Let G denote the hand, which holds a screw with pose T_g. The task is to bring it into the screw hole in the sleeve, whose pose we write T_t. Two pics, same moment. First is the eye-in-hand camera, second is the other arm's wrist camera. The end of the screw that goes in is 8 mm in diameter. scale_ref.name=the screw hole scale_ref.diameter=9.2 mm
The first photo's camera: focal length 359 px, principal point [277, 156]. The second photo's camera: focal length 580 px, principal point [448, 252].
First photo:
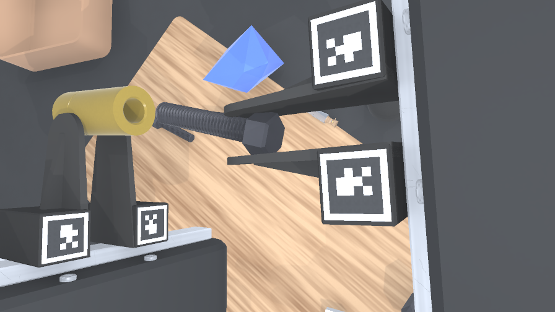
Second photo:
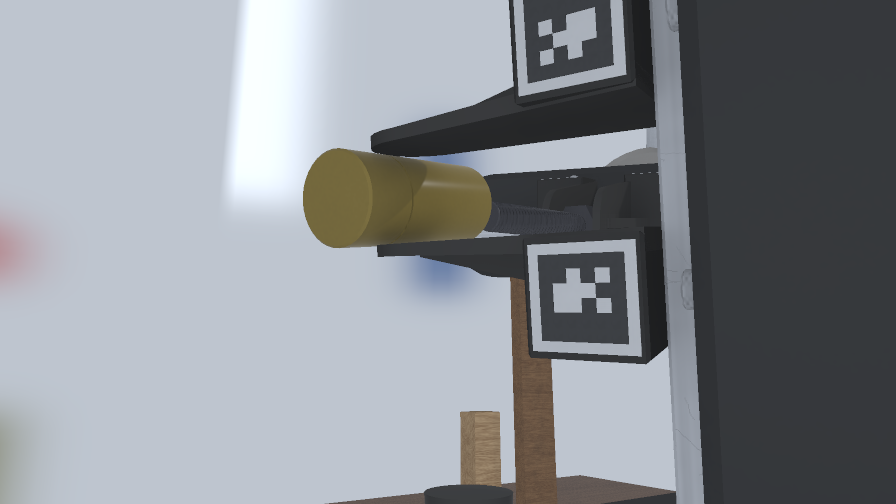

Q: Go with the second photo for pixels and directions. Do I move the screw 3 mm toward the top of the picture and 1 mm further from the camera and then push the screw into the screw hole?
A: No. Tilt the screw's tail end 4° toward the top of the picture and 11° further from the camera, pivoting on its tip. Then make that move, and guide it straight in.
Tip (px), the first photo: [163, 112]
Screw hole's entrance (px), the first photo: [135, 110]
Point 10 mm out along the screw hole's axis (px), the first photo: [153, 109]
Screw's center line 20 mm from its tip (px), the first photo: [206, 122]
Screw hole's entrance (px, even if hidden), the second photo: [458, 204]
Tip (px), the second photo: [487, 216]
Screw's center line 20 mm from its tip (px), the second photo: [535, 221]
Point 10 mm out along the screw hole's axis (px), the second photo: [481, 205]
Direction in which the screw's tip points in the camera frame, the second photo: [-0.72, -0.04, -0.69]
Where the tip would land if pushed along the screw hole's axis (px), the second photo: [461, 215]
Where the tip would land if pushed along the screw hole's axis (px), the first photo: [141, 113]
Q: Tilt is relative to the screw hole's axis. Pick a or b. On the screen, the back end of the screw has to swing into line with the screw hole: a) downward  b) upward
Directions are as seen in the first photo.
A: b
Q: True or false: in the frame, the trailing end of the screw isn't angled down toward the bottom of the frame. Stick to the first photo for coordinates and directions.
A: False
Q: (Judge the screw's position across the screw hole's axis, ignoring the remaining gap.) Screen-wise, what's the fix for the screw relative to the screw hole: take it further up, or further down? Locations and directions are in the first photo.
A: Take it further up on the screen.
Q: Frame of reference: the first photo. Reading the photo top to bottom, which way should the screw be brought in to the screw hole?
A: Toward the top
